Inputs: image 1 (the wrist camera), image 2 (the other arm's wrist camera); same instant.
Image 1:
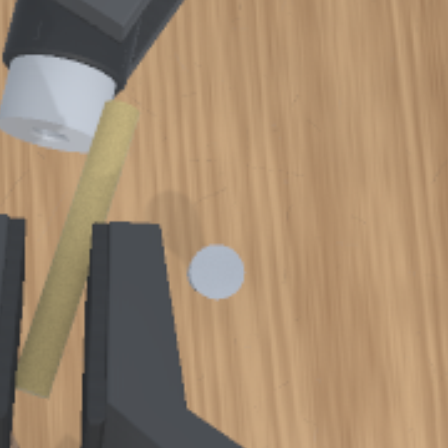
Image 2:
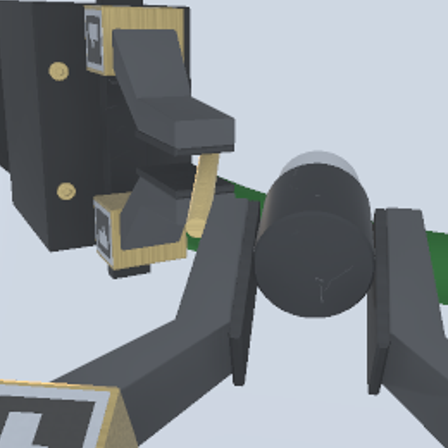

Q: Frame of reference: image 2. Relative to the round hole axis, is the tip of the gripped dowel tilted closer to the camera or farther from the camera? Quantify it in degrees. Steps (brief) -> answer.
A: Tip at (197, 228)
30 mm back along its center line: (208, 160)
If it were straight, that would be at (220, 170)
The difference has a component of 8.1 px closer to the camera
At about 3.86 px/mm, that's 8.1 / 3.86 = 2.1 mm
Its rear end leans asin(2.1 / 30) = 4° that way, so its tip points farther from the camera
Answer: Farther, 4°
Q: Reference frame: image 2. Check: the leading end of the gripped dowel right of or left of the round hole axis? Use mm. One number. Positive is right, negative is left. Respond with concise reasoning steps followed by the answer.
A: Tip at (197, 228), round hole at (318, 190)
Gap along the axis ≈ 0.4 mm
Pushed straight in, it lands at (197, 228)
Its miss has a component of 108.7 px left
Scale that way ≈ 5.12 px/mm
Offset = 108.7 / 5.12 = 21.2 mm
Answer: -21.2
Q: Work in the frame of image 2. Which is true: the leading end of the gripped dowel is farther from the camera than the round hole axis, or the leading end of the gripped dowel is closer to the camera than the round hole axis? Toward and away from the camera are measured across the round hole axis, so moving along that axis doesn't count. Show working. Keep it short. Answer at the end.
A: Image 2: tip at (197, 228), round hole at (318, 190)
Image 1: tip at (122, 108), round hole at (48, 135)
Let g be the gap along the axis, d the offset away from image 2's camera, and s the offset to the right in image 2
s ≈ -21.2 mm
In image 2 it looks -9.0 mm out along the axis: 0.41 g - 0.9 d - 0.18 s = -9.0
In image 1 it looks -5.4 mm out along the axis: 0.97 g - 0.06 d + 0.23 s = -5.4
Solving: g = 0.4 mm, d = 14.4 mm
Answer: Farther
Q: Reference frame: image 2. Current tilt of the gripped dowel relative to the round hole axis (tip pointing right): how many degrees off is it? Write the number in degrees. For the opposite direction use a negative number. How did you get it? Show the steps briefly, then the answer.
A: Tip at (197, 228)
30 mm back along its center line: (208, 160)
If it were straight, that would be at (220, 170)
The difference has a component of 13.2 px left
At about 4.24 px/mm, that's 13.2 / 4.24 = 3.1 mm
Its rear end leans asin(3.1 / 30) = 6° that way, so its tip points right
Answer: +6
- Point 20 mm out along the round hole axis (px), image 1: (17, 266)
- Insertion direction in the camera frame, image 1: [0.23, -0.96, 0.18]
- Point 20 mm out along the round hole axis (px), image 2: (320, 153)
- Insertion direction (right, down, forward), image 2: [-0.04, 0.42, -0.91]
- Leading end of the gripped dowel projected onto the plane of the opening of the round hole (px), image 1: (122, 105)
